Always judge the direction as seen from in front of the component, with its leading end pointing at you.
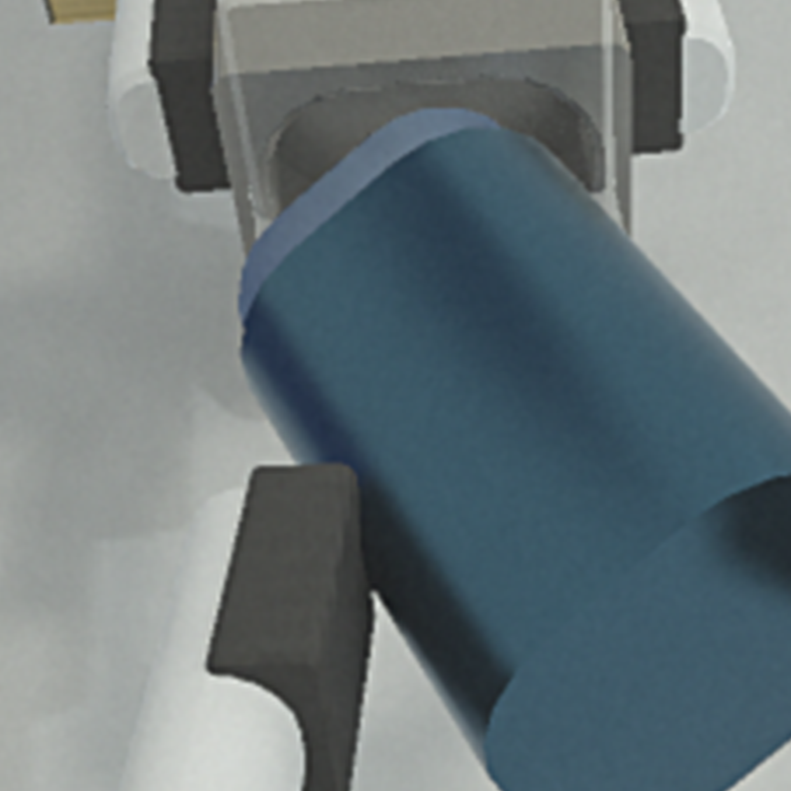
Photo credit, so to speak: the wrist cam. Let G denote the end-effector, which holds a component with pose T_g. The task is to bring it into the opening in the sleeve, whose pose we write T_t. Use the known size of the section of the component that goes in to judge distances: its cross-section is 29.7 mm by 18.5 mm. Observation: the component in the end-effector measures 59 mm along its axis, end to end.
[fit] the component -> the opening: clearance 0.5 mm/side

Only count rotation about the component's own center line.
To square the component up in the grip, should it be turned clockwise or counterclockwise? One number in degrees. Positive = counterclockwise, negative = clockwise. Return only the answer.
28
